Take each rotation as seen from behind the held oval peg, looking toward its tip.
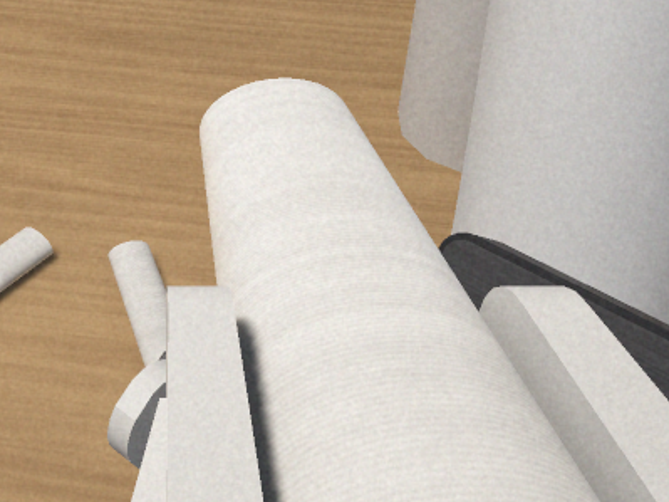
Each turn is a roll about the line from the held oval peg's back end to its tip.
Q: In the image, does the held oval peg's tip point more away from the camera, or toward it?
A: Away
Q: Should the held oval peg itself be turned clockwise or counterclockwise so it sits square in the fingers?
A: Clockwise
